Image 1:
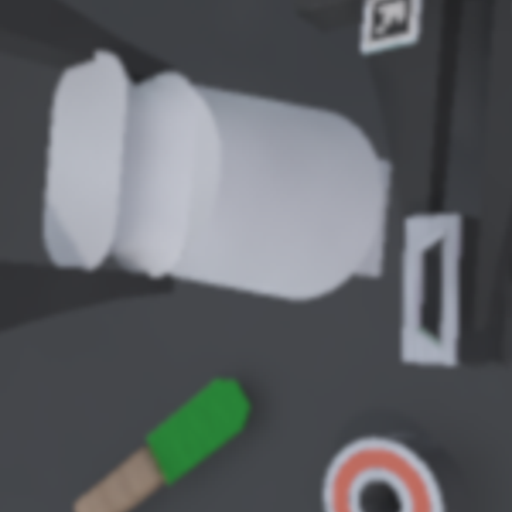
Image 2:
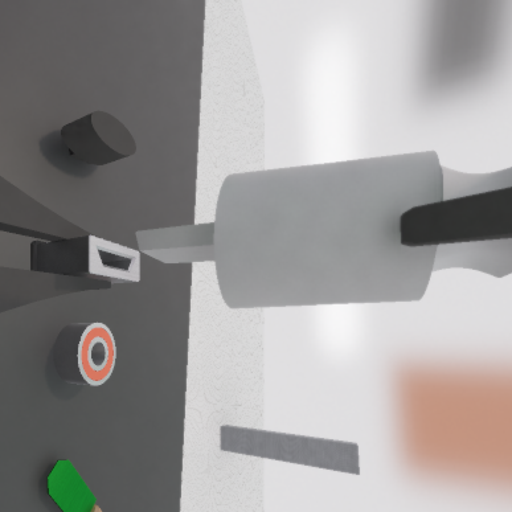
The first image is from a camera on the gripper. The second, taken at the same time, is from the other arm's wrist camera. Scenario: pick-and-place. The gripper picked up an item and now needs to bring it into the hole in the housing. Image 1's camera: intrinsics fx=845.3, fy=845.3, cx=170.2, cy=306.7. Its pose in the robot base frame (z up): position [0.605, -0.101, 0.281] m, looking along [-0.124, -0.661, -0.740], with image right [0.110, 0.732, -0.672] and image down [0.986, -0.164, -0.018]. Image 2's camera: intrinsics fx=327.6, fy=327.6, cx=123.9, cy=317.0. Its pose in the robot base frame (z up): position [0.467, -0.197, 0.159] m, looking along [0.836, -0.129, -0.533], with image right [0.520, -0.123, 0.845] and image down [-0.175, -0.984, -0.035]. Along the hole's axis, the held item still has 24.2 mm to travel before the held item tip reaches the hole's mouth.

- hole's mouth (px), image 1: (429, 288)
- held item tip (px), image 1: (375, 219)
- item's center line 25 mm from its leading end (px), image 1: (307, 206)
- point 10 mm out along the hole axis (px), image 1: (409, 287)
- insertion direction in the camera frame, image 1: [0.70, 0.03, 0.72]
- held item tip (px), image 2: (153, 250)
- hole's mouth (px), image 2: (117, 260)
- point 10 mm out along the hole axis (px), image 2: (138, 258)
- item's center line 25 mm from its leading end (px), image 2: (228, 244)
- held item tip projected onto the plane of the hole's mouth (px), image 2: (96, 257)
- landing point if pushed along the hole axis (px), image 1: (427, 229)

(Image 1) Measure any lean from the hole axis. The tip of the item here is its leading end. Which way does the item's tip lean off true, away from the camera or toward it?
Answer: Toward

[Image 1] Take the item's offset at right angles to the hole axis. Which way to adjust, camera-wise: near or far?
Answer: Near.

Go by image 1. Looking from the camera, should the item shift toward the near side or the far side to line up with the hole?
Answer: Near side

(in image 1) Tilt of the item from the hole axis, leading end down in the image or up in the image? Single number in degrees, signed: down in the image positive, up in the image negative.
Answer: +0.3

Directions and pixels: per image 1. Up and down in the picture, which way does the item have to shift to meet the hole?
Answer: Down

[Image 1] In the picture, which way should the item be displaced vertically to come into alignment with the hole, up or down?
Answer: Down

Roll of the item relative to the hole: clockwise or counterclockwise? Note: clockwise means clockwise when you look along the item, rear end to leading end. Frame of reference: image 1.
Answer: clockwise

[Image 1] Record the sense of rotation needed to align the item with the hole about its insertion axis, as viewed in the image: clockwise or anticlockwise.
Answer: anticlockwise

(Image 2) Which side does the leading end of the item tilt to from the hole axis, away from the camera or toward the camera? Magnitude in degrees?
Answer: 1.3° away
